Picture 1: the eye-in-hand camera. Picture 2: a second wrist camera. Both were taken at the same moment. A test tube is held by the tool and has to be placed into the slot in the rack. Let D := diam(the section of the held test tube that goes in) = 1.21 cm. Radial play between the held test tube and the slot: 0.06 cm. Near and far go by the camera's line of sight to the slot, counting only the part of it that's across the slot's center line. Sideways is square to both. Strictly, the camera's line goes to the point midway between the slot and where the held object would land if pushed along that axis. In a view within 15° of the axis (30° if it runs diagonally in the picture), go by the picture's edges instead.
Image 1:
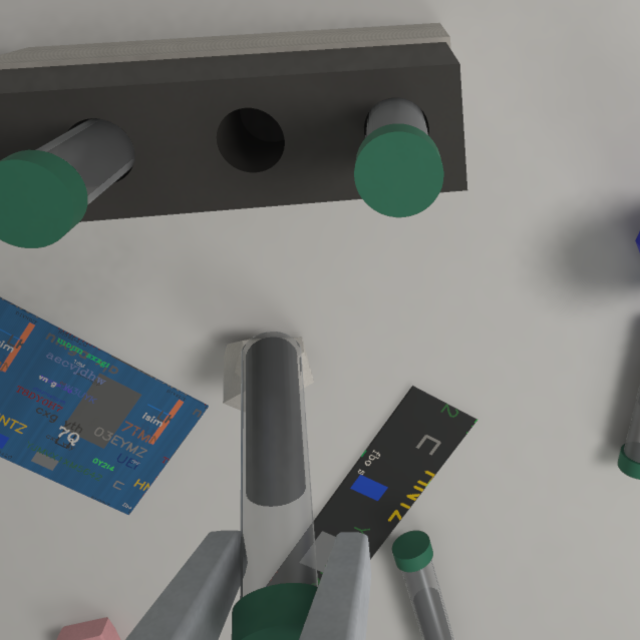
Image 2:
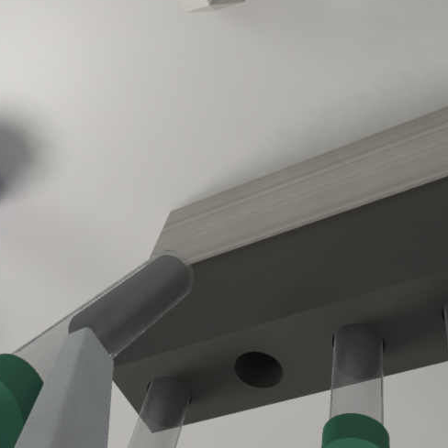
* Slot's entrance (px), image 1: (250, 140)
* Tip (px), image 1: (271, 349)
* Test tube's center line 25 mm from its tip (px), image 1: (274, 448)
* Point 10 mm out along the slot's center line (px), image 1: (242, 152)
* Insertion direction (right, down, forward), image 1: [-0.13, -0.37, 0.92]
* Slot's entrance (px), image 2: (258, 370)
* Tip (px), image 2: (173, 272)
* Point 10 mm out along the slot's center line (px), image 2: (252, 399)
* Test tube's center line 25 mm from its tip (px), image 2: (115, 317)
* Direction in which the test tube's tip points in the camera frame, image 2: [0.43, -0.15, 0.89]
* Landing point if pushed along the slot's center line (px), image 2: (183, 249)
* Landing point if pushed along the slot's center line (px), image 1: (277, 329)

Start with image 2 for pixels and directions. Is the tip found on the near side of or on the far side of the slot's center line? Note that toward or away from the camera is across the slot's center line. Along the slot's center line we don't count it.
Near side

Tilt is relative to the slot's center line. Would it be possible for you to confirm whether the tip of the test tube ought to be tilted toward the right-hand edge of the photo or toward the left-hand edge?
It ought to be tilted toward the left-hand edge.

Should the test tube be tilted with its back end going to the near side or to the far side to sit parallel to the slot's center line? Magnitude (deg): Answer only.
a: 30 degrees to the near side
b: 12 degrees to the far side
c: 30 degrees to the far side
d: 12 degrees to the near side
b

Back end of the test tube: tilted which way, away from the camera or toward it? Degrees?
Toward the camera, 12°

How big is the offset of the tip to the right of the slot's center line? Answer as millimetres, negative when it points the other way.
-27.3

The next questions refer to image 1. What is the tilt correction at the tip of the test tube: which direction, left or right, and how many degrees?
Right, 15°
